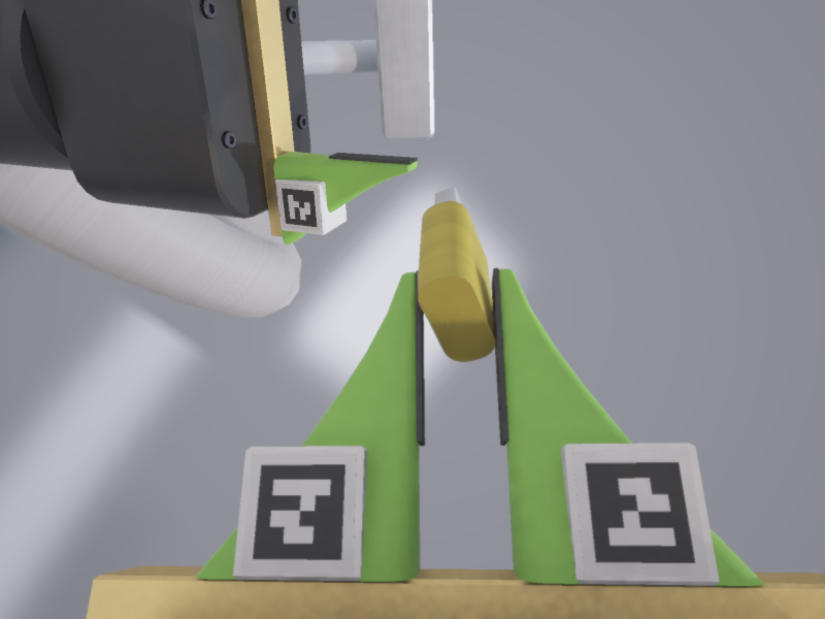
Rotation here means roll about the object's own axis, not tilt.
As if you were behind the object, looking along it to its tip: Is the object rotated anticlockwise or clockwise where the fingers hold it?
Anticlockwise
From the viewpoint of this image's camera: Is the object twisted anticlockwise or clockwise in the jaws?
Anticlockwise
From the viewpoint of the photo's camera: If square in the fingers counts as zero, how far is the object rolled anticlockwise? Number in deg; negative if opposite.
18
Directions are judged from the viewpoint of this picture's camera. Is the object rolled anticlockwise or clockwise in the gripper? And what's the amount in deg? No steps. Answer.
Anticlockwise, 18 degrees
